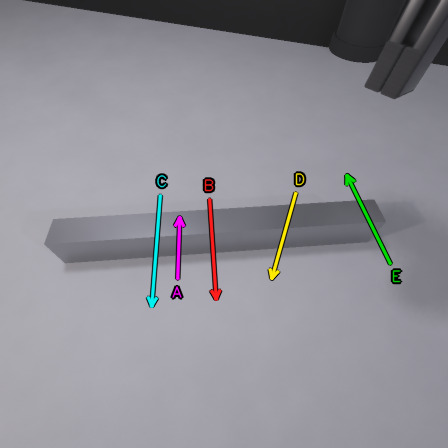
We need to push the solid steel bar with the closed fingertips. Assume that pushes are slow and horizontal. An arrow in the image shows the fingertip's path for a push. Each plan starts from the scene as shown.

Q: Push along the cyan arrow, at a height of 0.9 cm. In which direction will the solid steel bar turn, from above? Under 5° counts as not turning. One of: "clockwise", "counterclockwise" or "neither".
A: counterclockwise

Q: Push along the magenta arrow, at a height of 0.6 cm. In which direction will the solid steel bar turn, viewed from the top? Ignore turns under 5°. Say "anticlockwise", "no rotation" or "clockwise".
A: clockwise

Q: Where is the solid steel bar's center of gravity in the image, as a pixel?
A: (219, 231)

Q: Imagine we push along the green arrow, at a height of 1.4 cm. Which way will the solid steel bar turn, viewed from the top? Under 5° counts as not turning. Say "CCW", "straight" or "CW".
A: CCW

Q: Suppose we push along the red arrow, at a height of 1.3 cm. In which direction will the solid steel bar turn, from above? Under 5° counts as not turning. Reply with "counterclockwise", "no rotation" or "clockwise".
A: counterclockwise
